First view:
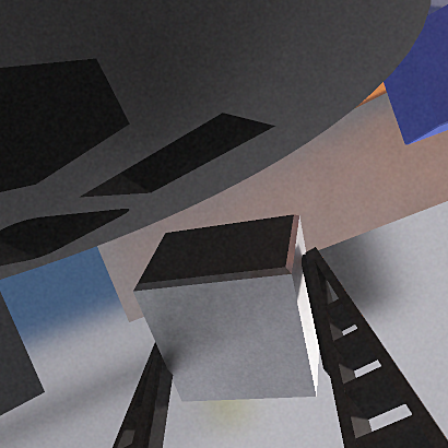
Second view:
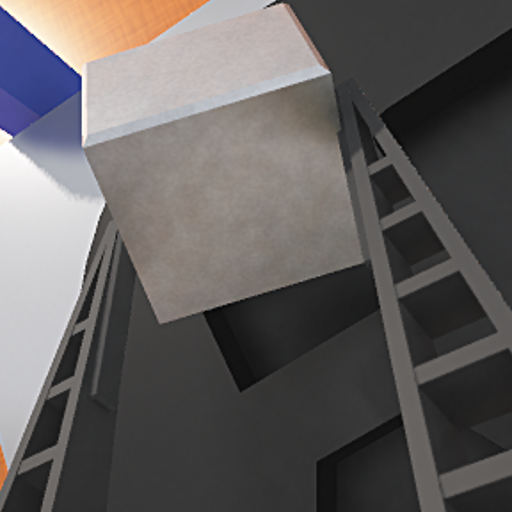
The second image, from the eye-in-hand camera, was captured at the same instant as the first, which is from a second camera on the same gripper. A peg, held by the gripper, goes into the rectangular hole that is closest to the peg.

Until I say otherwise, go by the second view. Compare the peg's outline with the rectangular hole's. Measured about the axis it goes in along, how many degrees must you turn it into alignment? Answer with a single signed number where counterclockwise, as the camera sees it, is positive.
+7 degrees
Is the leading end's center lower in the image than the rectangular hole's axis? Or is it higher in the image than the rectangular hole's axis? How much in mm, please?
1.7 mm higher
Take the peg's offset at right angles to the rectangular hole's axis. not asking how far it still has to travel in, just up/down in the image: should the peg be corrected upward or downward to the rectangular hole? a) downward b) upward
a
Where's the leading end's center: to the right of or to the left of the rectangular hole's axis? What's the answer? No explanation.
Left
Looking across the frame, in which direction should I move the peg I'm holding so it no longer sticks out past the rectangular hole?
To the right.
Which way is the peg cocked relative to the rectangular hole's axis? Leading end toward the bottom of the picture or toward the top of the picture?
Down
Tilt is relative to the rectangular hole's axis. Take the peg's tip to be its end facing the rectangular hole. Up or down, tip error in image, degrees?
Down 30°
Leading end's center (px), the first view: (218, 247)
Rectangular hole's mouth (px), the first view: (179, 160)
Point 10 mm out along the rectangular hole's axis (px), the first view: (195, 200)
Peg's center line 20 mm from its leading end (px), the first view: (237, 311)
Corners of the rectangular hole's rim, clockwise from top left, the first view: (78, 197), (222, 112), (275, 125), (150, 192)
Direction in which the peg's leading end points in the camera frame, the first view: [-0.24, -0.78, -0.59]
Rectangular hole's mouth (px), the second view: (289, 284)
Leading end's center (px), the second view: (249, 249)
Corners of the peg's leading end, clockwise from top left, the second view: (155, 236), (321, 186), (357, 264), (167, 321)
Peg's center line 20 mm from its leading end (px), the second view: (224, 168)
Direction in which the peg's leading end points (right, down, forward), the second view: [0.24, 0.77, 0.59]
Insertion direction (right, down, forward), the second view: [0.37, 0.34, 0.87]
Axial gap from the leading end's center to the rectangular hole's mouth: 22.5 mm
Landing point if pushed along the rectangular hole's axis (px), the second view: (284, 276)
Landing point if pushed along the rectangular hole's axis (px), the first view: (184, 160)
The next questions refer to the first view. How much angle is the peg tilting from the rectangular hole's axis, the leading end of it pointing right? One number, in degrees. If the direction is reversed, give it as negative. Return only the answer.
4
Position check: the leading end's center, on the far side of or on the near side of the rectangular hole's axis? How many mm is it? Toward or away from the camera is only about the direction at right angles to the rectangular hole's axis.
1.7 mm to the far side
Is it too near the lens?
No
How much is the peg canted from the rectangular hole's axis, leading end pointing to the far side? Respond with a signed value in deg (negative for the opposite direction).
-30
